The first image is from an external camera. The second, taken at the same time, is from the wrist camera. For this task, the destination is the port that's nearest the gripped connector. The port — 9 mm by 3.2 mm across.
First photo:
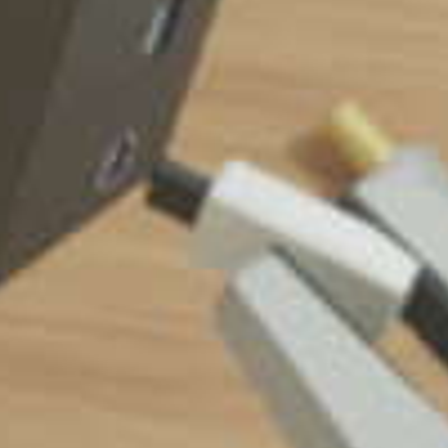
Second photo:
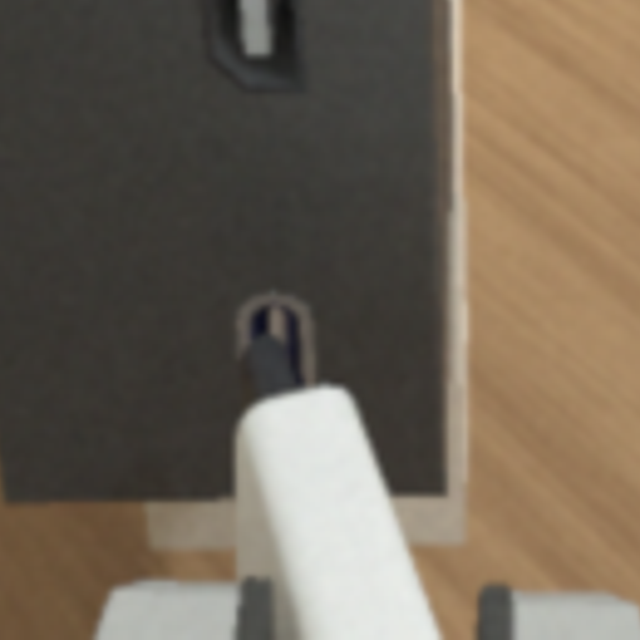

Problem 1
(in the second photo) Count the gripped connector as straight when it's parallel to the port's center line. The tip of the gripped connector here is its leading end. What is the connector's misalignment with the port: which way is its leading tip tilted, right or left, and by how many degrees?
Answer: Left, 20 degrees
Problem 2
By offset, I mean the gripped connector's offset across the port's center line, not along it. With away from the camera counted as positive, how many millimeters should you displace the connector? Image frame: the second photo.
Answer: 3.1 mm
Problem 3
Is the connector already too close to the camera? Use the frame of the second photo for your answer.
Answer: Yes
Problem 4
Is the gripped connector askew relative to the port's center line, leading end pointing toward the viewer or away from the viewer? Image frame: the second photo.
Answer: away
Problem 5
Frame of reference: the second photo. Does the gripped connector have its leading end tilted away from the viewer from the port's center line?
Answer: yes
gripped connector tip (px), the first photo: (151, 179)
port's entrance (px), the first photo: (117, 161)
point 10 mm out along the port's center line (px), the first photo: (178, 221)
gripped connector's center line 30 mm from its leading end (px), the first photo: (393, 300)
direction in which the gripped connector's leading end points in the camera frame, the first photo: [-0.86, -0.45, 0.22]
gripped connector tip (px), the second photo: (260, 387)
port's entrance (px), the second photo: (277, 358)
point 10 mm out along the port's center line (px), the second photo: (260, 500)
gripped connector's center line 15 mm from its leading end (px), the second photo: (331, 606)
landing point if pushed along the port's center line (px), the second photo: (269, 319)
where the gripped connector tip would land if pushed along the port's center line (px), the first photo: (120, 148)
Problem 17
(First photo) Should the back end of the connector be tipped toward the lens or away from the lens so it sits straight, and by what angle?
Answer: Toward the lens, 9°
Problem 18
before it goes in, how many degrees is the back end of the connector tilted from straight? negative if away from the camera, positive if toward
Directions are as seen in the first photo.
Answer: -9°
